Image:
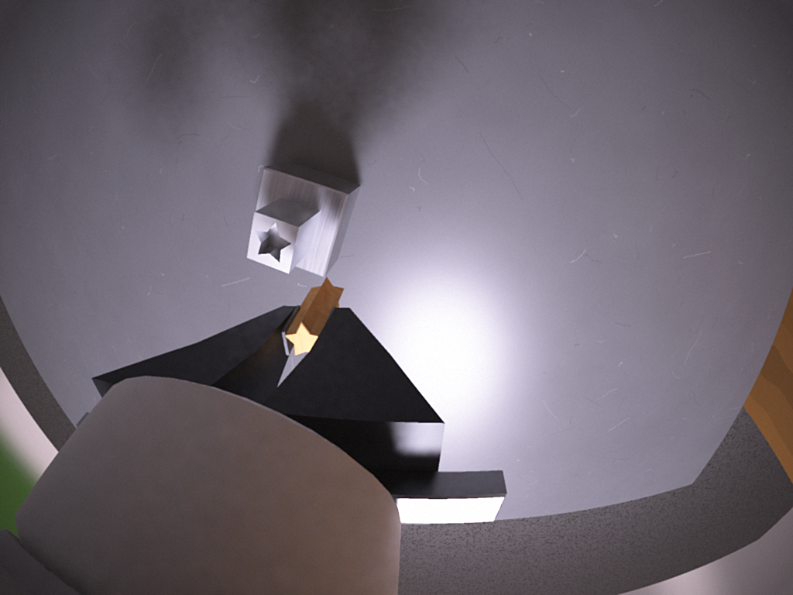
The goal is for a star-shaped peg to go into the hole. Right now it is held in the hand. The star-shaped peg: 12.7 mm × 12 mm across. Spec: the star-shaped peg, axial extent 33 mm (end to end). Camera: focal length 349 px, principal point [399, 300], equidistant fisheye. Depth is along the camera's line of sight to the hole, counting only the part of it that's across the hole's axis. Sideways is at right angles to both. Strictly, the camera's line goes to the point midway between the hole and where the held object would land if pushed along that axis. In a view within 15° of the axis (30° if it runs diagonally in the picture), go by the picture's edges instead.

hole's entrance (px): [271, 243]
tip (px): [328, 292]
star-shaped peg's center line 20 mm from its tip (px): [314, 319]
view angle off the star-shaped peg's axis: 30°
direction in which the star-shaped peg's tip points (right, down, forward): [0.04, -0.46, 0.89]
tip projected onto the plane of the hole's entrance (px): [329, 290]
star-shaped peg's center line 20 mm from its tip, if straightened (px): [310, 320]
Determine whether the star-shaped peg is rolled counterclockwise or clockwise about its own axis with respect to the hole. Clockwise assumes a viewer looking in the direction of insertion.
counterclockwise
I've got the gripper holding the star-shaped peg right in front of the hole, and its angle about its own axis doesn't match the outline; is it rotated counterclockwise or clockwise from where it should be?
It's rotated 19° counterclockwise from where it should be.
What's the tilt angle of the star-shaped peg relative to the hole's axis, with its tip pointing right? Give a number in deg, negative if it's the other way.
-2
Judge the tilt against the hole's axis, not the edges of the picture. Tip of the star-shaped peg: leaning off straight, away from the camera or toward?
Away
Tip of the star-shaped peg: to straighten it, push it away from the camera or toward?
Toward
